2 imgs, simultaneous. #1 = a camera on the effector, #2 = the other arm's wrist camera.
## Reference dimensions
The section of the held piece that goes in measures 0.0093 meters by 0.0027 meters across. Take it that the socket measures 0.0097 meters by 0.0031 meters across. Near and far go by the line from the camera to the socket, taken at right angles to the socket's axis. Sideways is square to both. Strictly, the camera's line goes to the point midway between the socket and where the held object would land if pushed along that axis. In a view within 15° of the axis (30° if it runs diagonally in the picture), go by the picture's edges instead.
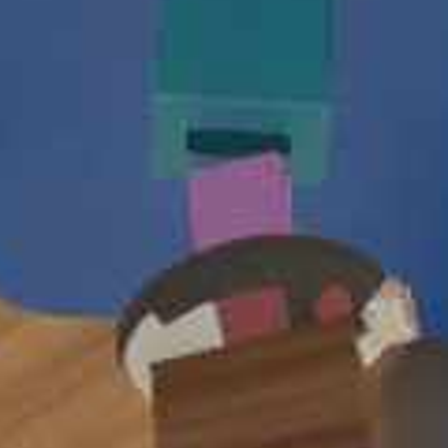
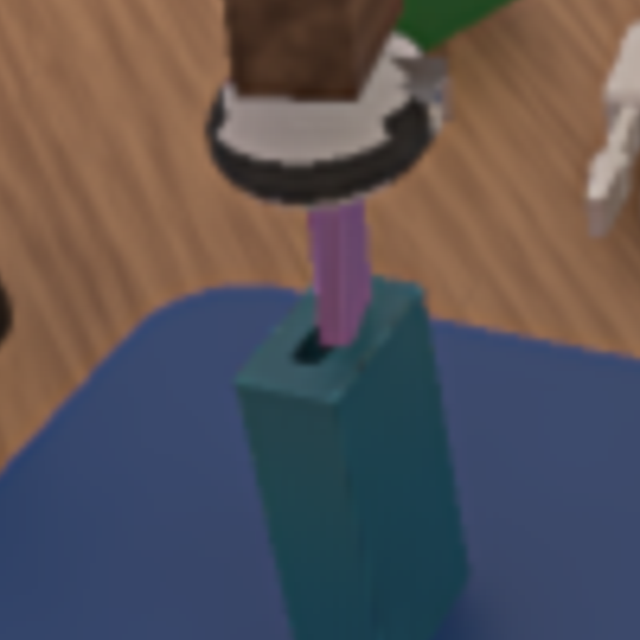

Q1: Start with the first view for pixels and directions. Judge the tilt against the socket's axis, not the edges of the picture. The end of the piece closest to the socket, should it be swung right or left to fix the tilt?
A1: It should be swung right.
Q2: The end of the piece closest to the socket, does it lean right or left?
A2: It leans left.
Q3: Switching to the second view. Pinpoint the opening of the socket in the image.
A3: [330, 328]
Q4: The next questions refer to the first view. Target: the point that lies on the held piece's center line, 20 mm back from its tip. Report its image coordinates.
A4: [256, 328]
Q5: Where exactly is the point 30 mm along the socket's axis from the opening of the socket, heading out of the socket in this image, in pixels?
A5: [223, 386]
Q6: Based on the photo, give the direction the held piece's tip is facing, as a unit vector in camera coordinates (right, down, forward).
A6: [-0.10, -0.81, 0.57]
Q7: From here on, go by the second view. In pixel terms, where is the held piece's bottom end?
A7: [346, 317]
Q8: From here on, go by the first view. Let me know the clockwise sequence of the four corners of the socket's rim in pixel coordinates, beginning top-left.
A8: [186, 127], [292, 134], [290, 161], [186, 154]
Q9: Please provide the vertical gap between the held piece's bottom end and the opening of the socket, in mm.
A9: 1.7
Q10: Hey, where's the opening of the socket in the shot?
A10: [238, 144]
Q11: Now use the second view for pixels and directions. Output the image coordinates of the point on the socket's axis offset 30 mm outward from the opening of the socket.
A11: [274, 38]
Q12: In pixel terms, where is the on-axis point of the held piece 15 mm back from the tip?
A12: [332, 165]
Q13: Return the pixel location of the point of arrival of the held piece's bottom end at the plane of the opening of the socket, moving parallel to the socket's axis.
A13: [349, 332]
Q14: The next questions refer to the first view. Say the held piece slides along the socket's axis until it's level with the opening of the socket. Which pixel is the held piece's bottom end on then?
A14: [237, 159]
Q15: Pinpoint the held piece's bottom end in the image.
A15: [236, 171]
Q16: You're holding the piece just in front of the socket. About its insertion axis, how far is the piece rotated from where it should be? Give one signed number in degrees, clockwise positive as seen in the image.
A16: -17°
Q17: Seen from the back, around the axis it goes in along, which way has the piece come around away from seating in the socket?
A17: Counterclockwise
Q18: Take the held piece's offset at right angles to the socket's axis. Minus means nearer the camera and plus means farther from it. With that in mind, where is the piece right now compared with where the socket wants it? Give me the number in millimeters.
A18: +1.8 mm
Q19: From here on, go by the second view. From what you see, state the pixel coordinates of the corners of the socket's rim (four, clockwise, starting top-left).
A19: [342, 291], [374, 297], [318, 367], [285, 360]
